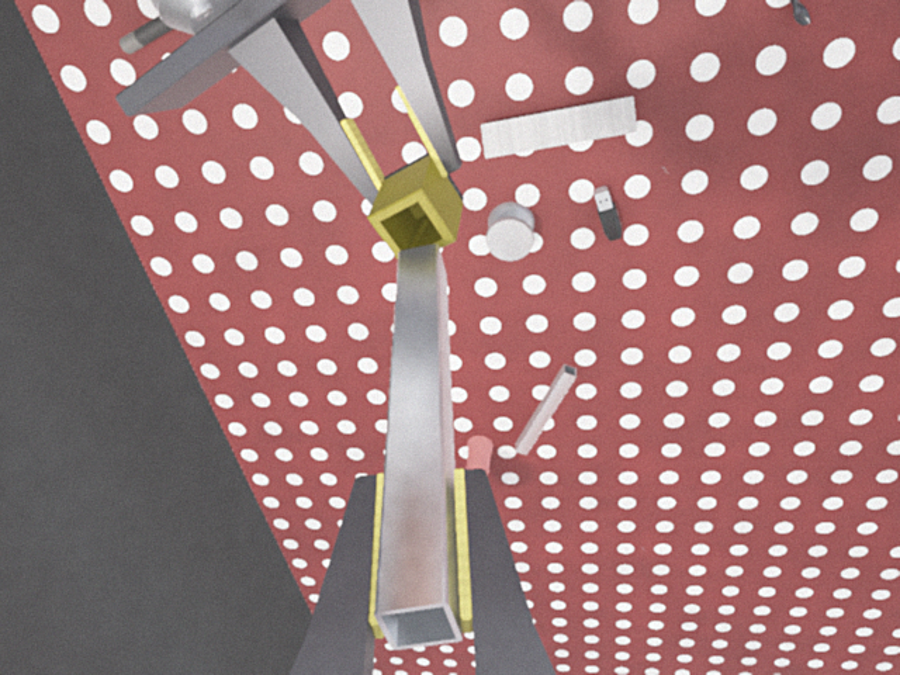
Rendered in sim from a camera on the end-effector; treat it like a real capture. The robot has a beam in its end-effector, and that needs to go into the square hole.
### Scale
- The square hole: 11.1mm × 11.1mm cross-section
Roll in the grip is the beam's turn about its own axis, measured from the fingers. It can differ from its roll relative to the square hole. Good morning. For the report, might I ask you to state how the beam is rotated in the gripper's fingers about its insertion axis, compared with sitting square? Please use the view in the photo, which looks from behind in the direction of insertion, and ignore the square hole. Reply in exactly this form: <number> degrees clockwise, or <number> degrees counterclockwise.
9 degrees counterclockwise
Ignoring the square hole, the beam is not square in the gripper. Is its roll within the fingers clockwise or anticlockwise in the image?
Anticlockwise
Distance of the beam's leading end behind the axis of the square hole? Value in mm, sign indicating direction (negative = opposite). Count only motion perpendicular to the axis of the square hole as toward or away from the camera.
6.4
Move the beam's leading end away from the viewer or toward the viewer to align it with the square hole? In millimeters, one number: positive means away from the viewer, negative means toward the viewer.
-6.4
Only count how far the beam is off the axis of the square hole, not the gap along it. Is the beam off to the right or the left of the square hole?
It's off to the right.
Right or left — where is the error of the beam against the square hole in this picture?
Right
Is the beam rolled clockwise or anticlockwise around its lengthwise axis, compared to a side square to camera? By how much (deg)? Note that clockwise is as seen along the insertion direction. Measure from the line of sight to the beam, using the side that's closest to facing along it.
anticlockwise, 14°
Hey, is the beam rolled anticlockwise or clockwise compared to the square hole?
clockwise
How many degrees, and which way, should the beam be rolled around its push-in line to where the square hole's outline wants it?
19° counterclockwise.
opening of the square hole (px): (411, 230)
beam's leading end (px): (422, 264)
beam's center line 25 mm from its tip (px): (422, 326)
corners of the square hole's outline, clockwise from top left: (379, 221), (418, 201), (443, 238), (405, 257)
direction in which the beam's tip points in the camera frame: [-0.03, -0.61, 0.79]
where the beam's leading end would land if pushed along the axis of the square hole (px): (424, 257)
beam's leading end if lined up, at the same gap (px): (409, 236)
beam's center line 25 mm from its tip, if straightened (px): (406, 326)
